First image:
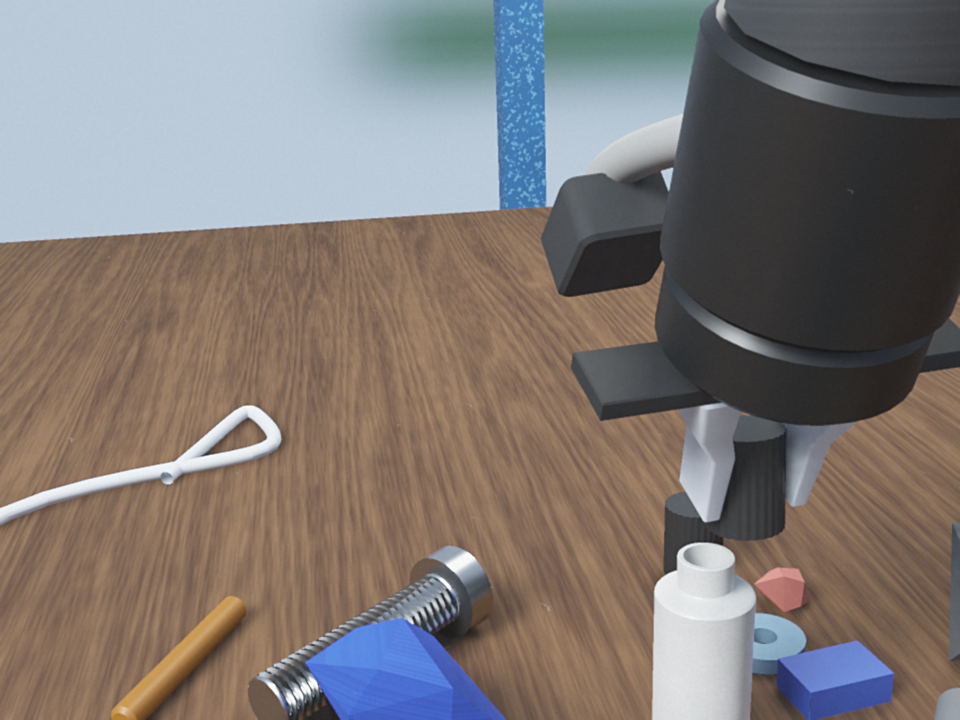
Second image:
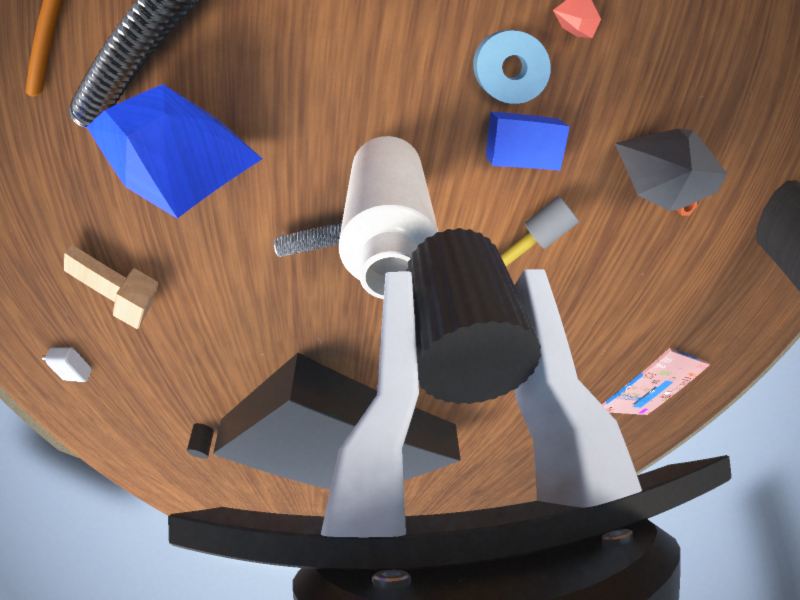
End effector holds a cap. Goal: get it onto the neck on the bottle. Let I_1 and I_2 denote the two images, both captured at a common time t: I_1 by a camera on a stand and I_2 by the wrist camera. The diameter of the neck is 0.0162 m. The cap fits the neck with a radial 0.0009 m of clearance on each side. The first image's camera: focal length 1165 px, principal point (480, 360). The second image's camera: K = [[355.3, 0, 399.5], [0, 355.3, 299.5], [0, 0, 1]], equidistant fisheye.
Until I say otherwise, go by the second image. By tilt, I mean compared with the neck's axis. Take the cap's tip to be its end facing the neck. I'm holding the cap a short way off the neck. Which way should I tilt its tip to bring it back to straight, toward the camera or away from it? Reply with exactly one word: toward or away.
toward

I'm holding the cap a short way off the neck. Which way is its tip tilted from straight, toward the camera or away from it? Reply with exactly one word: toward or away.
away

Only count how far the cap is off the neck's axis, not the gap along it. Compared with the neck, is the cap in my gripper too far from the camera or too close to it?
It's too close to the camera.

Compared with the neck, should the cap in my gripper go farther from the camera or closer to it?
It should go farther from the camera.

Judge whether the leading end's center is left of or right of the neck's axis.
right
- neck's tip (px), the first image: (706, 556)
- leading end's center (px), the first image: (744, 524)
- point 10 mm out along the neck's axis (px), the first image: (707, 524)
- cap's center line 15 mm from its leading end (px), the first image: (744, 476)
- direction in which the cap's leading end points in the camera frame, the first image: [0.06, 0.96, 0.27]
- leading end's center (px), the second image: (454, 270)
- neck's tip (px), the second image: (391, 277)
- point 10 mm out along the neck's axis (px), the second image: (392, 305)
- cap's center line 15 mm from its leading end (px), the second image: (465, 312)
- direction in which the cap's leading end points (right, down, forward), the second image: [-0.04, -0.64, 0.76]
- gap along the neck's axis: 4.6 mm
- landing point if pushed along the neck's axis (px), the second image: (451, 258)
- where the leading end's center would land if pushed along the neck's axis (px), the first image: (743, 538)

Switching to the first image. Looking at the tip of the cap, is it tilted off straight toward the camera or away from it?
Toward

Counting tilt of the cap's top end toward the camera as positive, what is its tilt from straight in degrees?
-3°
